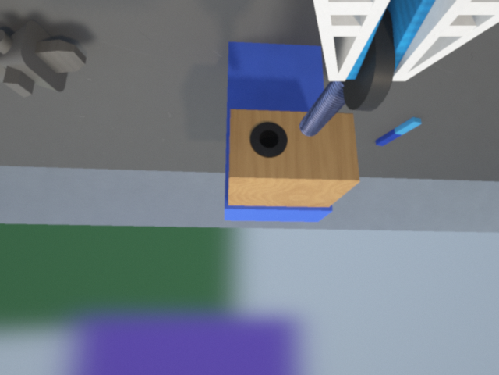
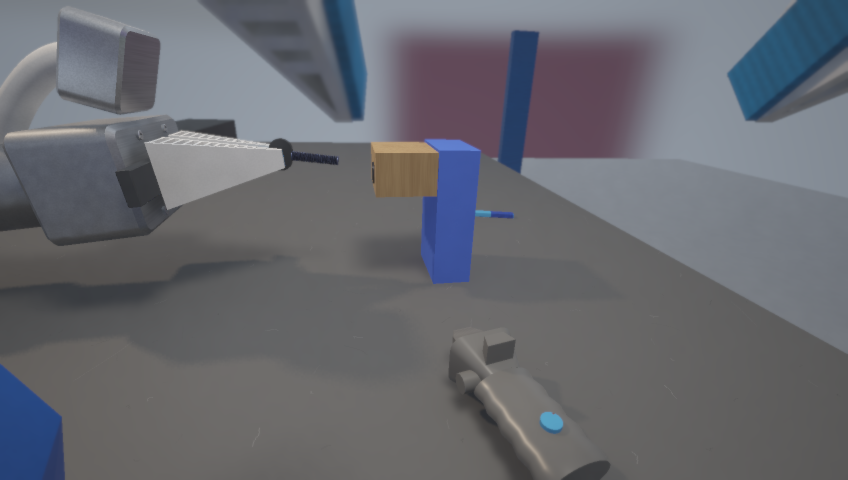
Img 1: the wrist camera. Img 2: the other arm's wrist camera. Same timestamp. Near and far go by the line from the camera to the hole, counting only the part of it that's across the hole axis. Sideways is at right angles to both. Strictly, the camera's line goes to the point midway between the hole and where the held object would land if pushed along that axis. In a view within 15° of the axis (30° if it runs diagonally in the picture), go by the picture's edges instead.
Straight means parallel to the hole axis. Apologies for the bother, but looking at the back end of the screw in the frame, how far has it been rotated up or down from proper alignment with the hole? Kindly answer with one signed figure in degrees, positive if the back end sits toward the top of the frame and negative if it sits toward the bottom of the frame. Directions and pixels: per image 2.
+6°
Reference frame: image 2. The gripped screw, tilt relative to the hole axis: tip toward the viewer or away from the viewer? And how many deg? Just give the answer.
3 degrees toward
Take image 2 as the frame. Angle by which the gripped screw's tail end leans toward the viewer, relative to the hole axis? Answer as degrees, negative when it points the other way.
-3
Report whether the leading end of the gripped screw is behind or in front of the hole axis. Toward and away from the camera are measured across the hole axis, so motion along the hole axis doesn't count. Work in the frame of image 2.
Behind
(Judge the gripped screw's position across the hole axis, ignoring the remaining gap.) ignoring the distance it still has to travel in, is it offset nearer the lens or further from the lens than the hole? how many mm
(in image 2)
further from the lens, 7.7 mm
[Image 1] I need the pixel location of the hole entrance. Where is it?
x=268, y=139
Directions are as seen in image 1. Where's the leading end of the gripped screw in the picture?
x=309, y=127
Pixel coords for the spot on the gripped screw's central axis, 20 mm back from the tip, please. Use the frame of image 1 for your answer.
x=336, y=95
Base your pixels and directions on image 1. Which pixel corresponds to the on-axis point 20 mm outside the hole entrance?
x=277, y=109
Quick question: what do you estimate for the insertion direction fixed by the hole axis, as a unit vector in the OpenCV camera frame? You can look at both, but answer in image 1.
[-0.07, 0.29, 0.95]
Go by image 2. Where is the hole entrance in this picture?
x=372, y=172
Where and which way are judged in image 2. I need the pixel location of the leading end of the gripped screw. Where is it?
x=338, y=160
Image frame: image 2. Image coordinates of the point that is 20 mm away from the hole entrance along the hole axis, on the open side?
x=339, y=172
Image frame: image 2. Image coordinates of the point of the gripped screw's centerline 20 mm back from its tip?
x=305, y=157
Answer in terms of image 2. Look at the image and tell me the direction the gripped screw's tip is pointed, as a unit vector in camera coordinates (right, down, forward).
[0.99, 0.08, 0.15]
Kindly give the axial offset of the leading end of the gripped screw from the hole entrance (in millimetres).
20.5
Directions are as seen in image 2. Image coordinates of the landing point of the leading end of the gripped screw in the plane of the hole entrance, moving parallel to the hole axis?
x=371, y=160
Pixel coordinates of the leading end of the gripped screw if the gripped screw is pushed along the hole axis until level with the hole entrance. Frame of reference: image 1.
x=295, y=154
